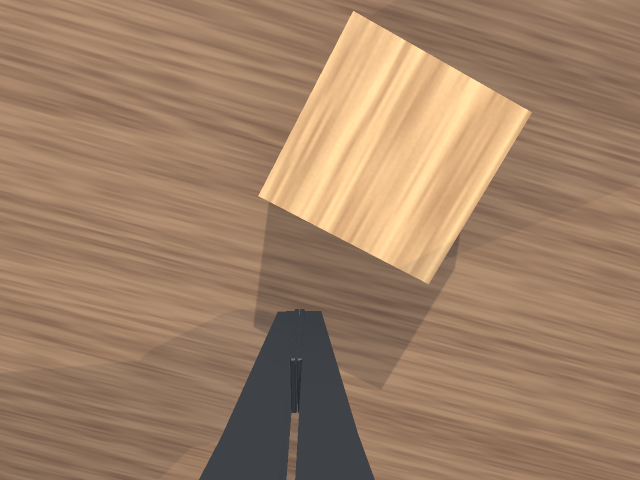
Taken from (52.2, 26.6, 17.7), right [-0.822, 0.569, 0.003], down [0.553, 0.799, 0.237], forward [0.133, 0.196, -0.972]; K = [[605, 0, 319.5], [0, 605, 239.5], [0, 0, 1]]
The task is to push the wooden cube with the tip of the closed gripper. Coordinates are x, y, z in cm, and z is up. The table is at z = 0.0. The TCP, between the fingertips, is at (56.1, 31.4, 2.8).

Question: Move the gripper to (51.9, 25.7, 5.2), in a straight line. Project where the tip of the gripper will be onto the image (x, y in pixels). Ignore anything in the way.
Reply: (307, 45)

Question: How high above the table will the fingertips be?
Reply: 5.2 cm

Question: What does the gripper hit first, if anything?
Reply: The wooden cube

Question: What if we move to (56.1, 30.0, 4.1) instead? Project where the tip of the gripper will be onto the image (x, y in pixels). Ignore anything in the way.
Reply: (266, 309)

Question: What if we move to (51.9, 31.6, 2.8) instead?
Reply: (439, 251)

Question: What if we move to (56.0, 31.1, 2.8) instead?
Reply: (297, 322)

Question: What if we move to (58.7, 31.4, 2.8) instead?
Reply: (221, 383)
